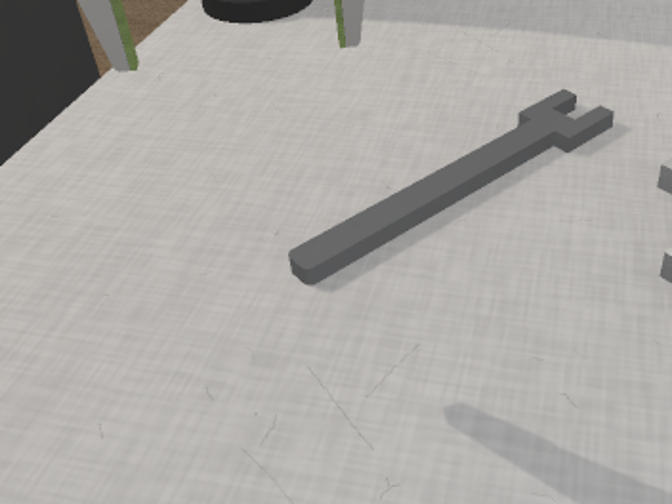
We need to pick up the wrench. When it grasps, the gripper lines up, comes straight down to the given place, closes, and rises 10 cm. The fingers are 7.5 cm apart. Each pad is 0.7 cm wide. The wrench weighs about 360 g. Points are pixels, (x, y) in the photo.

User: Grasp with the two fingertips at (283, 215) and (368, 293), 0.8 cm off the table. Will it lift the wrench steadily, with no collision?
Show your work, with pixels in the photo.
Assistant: Way in: clear.
The fingers overlap it by 0.3 cm from their tips.
Width at the pads: 1.7 cm
Once gripped, the pads press on it head-on.
Weight: about 360 g
Center of mass: (474, 171), 10.1 cm horizontally from the middle of where it's gripped
That's more twist than the pads can resist.
Answer: No.
